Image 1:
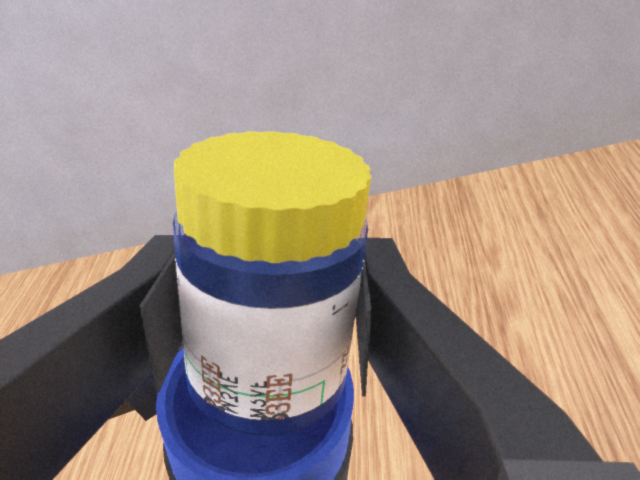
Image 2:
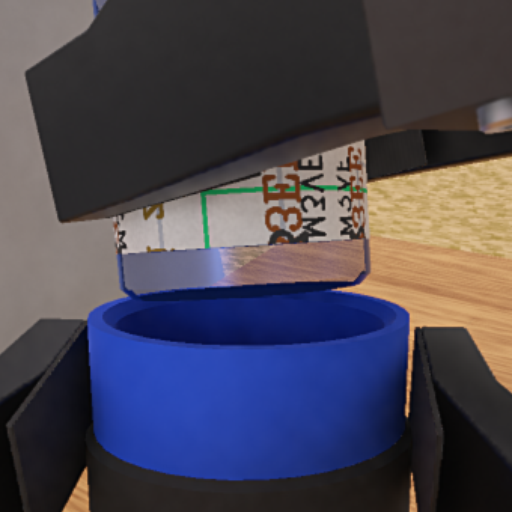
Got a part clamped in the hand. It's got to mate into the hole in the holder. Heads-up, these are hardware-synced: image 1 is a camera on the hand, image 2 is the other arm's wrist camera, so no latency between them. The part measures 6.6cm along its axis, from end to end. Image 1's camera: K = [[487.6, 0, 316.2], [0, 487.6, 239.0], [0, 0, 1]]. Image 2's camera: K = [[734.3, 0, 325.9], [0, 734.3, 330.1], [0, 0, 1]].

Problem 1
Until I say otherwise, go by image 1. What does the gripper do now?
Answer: Swing the part's tail end 3 degrees to the left and 7 degrees nearer to the camera, pivoting on its leading end. Shift the part 3.3 mm to the left and 2.9 mm nearer to the camera. Then push it straight in.
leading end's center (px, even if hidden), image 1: (267, 372)
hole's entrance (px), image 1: (257, 388)
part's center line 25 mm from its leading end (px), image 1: (269, 306)
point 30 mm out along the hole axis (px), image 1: (252, 318)
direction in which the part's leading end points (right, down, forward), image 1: [-0.08, 0.85, 0.52]
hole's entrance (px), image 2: (252, 310)
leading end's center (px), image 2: (248, 289)
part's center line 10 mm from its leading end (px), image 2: (244, 236)
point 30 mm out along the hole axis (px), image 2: (251, 140)
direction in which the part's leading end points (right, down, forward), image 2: [0.06, 0.99, 0.12]
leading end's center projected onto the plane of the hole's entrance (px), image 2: (248, 306)
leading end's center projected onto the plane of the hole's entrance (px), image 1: (267, 378)
